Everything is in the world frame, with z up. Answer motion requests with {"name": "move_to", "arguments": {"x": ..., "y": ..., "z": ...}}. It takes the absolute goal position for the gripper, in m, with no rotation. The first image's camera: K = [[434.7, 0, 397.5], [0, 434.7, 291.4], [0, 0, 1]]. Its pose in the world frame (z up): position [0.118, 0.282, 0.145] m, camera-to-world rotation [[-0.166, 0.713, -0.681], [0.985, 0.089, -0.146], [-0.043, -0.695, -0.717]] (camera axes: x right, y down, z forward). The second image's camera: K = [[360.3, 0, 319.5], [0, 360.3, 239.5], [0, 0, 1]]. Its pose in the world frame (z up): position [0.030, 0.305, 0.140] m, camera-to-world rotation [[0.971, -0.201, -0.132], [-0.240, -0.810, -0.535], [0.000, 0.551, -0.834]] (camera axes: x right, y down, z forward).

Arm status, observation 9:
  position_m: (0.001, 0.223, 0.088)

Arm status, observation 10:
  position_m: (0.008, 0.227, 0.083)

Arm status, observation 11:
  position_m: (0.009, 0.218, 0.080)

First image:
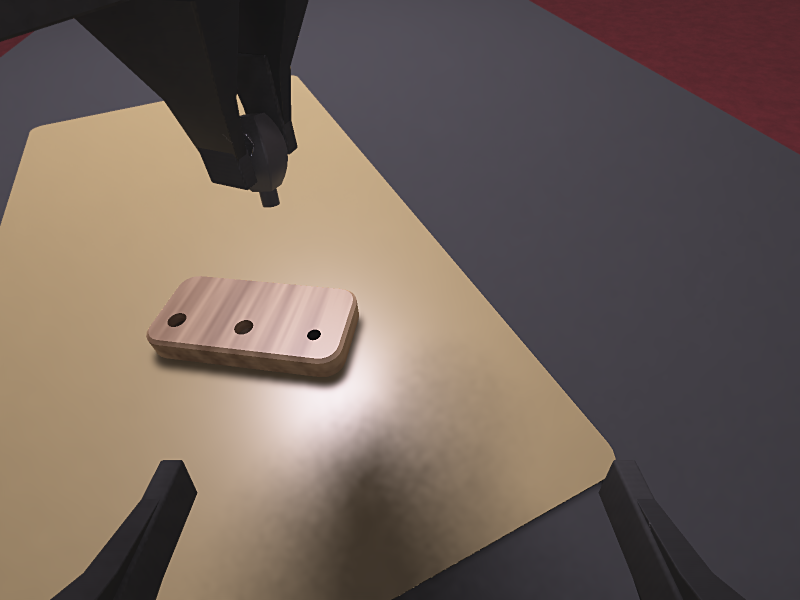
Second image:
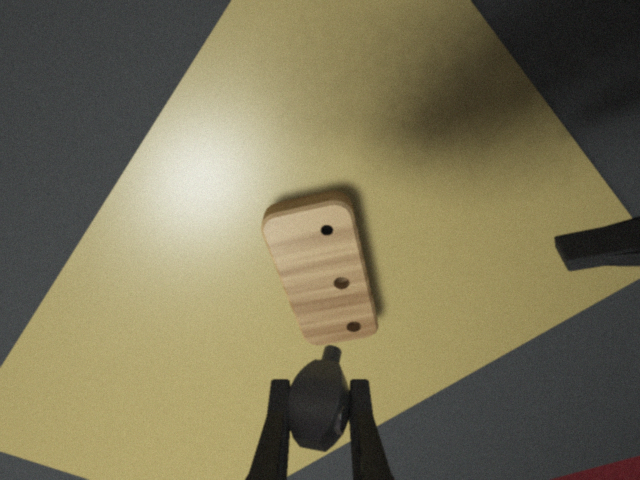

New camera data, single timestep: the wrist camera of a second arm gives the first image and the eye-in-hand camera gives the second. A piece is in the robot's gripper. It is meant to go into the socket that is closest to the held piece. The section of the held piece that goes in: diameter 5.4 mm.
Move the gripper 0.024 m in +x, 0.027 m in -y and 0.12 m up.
{"name": "move_to", "arguments": {"x": 0.033, "y": 0.191, "z": 0.200}}

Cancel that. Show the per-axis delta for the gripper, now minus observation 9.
(0.008, -0.005, -0.008)

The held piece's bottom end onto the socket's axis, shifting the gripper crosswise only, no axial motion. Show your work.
Now at (0.009, 0.218, 0.080)
Move by (-0.001, 0.001, 0.000)
x: 0.009 - 0.001 = 0.008
y: 0.218 + 0.001 = 0.219
z: 0.080 + 0.000 = 0.080
Answer: {"name": "move_to", "arguments": {"x": 0.008, "y": 0.219, "z": 0.080}}
